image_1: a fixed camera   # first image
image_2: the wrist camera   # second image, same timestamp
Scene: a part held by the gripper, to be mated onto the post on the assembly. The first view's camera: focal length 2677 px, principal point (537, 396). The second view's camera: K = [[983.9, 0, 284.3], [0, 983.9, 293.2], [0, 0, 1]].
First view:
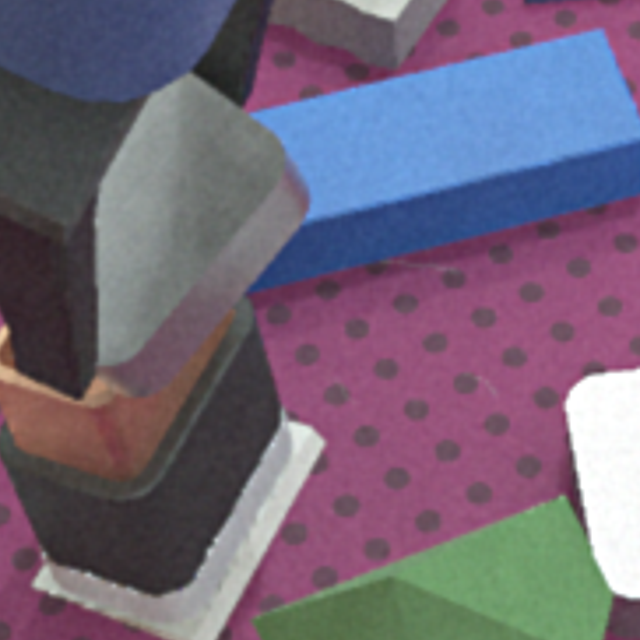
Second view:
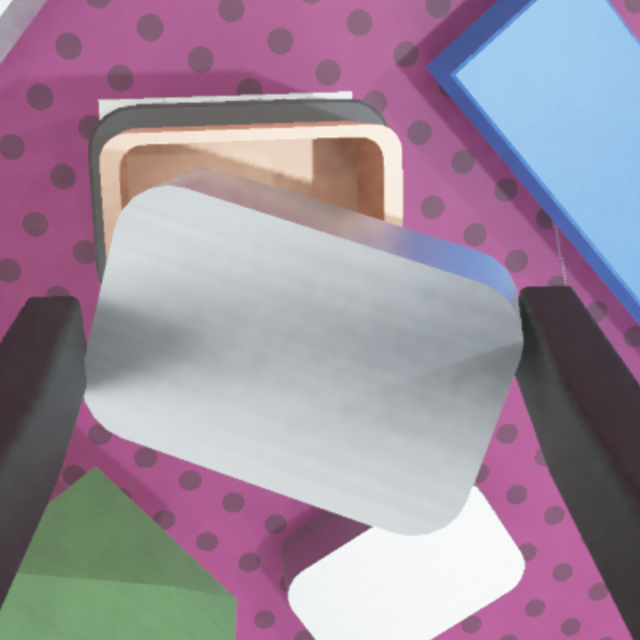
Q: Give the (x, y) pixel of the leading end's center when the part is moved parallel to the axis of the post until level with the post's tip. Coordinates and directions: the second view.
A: (304, 308)
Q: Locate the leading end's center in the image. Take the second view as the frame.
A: (314, 324)
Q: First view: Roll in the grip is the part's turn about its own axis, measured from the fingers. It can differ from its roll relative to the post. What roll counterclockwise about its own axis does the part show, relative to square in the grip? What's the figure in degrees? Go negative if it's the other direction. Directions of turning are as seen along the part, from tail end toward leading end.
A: -17.2
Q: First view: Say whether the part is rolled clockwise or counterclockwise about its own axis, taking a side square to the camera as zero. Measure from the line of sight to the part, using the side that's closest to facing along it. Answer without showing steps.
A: Counterclockwise
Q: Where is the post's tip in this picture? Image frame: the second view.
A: (255, 221)
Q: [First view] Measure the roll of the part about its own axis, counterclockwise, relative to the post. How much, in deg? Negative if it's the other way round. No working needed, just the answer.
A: -17.8
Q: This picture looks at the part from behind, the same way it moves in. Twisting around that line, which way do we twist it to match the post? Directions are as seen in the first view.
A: Counterclockwise.
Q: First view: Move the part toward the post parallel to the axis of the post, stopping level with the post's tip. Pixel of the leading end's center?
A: (179, 289)
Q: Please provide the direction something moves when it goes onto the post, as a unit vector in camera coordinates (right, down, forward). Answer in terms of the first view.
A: [0.09, 0.58, 0.81]
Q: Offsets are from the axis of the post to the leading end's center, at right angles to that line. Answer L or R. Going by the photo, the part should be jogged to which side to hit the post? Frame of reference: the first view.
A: L
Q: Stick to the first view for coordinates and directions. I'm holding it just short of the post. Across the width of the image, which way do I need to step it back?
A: To the left.
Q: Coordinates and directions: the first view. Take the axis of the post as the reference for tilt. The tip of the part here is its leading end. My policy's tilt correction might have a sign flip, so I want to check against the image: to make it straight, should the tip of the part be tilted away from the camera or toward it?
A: The tip should be tilted toward the camera.
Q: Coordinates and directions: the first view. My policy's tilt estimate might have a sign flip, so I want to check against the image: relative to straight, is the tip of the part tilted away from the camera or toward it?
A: The tip is tilted away from the camera.
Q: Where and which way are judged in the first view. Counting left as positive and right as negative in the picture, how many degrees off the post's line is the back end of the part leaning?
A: 10.0°
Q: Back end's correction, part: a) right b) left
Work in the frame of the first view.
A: a
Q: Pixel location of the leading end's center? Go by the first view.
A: (167, 250)
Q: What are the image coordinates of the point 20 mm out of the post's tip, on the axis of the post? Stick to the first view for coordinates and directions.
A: (69, 221)
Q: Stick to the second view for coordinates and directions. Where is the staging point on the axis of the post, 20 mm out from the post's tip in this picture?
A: (269, 243)
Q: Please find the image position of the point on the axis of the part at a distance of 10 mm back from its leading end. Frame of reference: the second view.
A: (300, 348)
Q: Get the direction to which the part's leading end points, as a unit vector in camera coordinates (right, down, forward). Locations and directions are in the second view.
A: [0.19, -0.24, 0.95]
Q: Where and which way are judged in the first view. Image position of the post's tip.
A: (97, 298)
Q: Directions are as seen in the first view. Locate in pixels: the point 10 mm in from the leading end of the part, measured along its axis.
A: (148, 227)
